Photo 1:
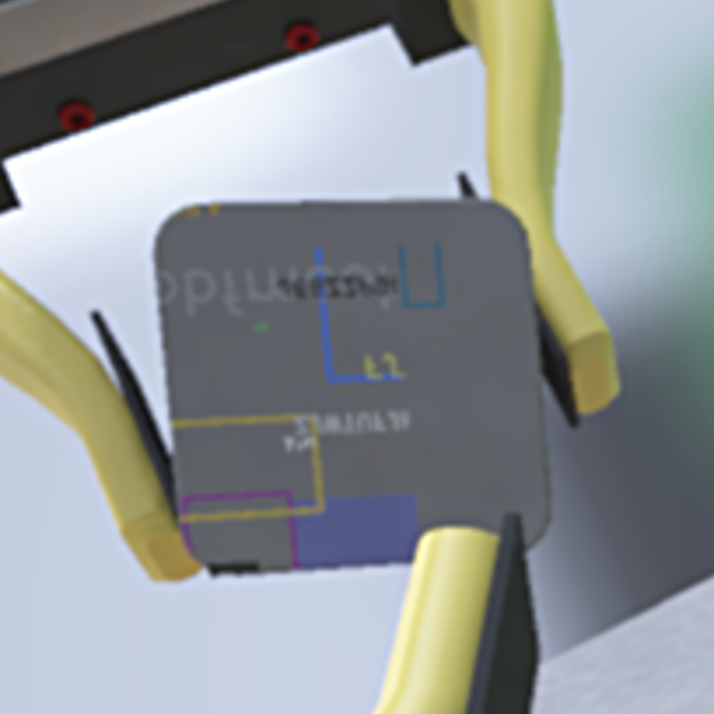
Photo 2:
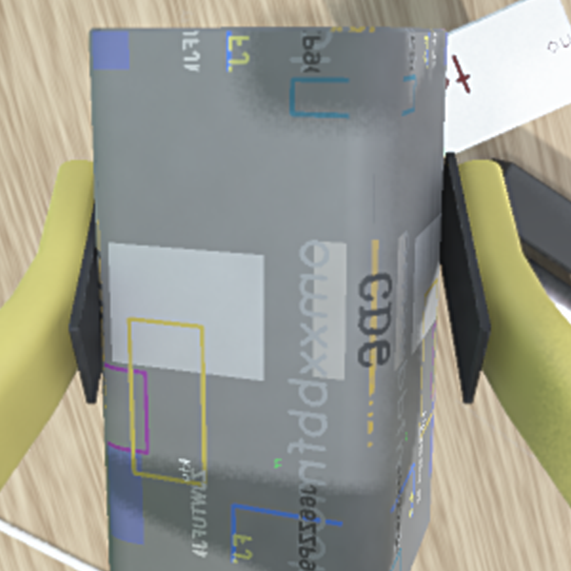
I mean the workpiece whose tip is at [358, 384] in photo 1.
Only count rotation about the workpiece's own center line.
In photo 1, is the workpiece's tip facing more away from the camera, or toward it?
Toward

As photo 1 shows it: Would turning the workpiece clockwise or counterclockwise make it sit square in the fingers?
Counterclockwise

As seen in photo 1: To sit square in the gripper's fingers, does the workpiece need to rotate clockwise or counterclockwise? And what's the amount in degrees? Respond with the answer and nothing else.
Counterclockwise, 19°

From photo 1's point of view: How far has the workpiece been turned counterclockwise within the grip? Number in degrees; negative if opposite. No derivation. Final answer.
-19
